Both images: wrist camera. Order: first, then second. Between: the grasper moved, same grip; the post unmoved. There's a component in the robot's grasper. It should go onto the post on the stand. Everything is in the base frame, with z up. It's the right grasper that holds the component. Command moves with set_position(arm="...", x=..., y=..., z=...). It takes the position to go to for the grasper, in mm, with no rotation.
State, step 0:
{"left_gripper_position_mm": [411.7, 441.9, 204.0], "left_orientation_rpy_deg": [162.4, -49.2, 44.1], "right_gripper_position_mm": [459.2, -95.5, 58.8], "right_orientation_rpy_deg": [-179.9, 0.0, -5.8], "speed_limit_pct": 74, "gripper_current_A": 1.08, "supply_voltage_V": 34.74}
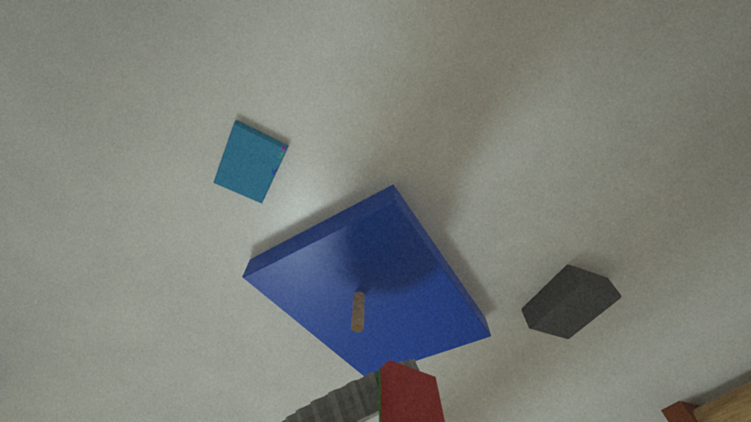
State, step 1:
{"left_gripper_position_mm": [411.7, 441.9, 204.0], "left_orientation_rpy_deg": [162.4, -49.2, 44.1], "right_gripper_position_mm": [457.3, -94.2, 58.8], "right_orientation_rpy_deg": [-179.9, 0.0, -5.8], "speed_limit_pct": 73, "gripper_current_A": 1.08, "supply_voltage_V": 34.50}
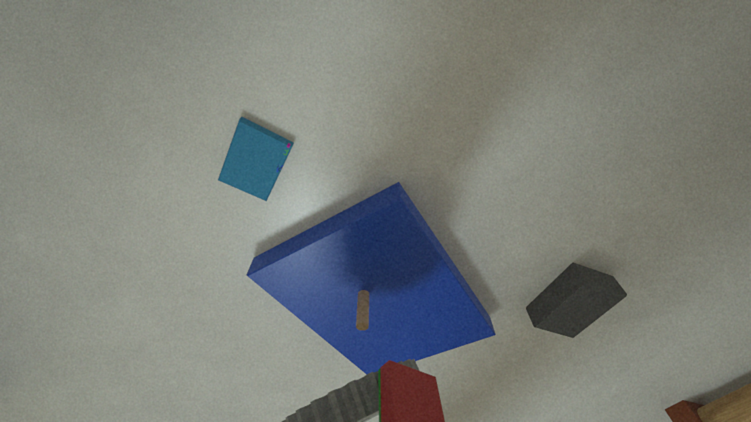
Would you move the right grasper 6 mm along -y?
set_position(arm="right", x=457.3, y=-100.2, z=58.8)
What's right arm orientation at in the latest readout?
[-179.9, 0.0, -5.8]
